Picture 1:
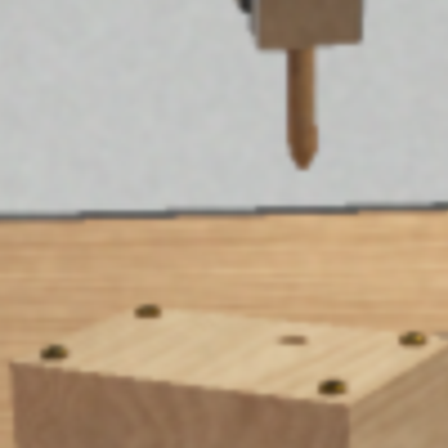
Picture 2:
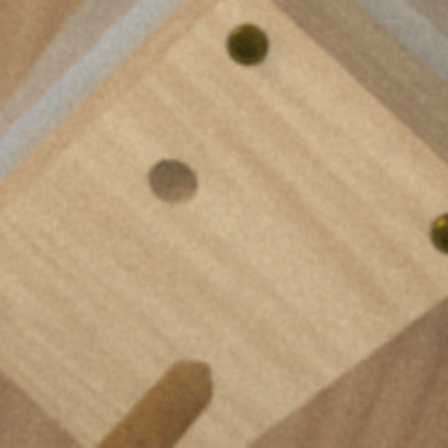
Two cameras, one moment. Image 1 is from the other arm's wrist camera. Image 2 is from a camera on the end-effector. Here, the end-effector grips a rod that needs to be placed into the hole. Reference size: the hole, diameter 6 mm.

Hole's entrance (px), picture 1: (292, 340)
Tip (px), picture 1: (303, 170)
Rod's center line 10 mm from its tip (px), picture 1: (301, 107)
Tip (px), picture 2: (204, 368)
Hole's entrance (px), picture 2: (172, 181)
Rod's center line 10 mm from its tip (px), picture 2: (150, 430)
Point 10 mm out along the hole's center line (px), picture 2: (154, 228)
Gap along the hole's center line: 30 mm
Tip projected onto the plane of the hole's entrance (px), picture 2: (252, 195)
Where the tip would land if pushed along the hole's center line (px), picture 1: (303, 354)
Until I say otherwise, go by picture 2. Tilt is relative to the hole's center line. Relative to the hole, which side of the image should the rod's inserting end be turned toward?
Left
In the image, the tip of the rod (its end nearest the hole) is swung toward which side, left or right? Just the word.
right
